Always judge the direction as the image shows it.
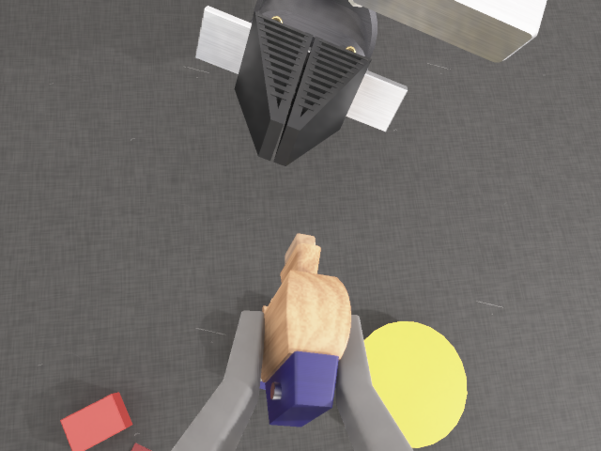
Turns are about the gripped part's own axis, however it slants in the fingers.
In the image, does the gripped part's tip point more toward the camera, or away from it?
away

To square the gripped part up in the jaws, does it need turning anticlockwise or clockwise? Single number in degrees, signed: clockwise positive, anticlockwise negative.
-17
